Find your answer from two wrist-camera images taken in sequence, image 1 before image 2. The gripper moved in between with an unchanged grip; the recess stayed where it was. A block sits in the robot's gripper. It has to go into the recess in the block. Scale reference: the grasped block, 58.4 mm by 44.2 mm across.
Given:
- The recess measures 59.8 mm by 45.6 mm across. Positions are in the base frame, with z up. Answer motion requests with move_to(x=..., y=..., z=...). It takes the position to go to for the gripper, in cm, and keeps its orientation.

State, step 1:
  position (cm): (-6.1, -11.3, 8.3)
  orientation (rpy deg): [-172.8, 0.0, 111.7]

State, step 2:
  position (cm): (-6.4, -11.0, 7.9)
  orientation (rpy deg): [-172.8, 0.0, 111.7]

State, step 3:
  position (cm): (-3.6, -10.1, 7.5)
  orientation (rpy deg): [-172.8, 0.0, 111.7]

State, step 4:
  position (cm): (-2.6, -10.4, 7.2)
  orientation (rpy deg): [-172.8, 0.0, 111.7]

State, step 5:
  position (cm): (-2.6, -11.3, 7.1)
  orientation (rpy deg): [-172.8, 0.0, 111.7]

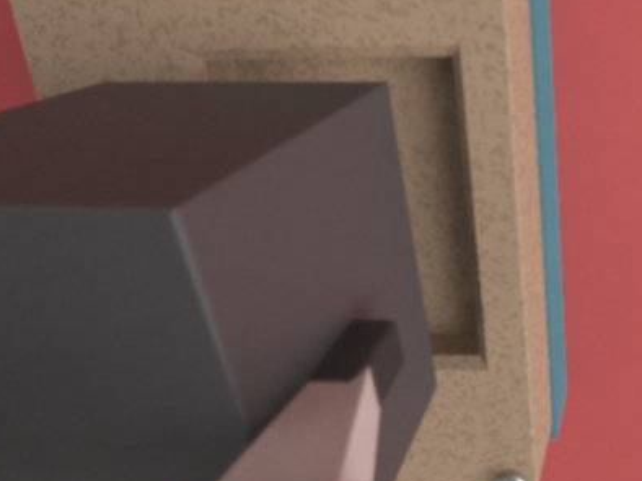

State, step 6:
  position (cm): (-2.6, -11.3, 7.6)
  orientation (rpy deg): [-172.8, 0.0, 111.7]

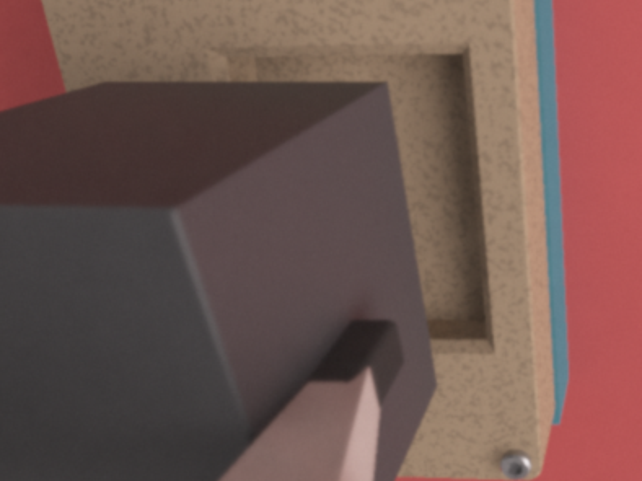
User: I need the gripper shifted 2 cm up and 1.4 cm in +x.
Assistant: move_to(x=-1.2, y=-11.3, z=9.6)
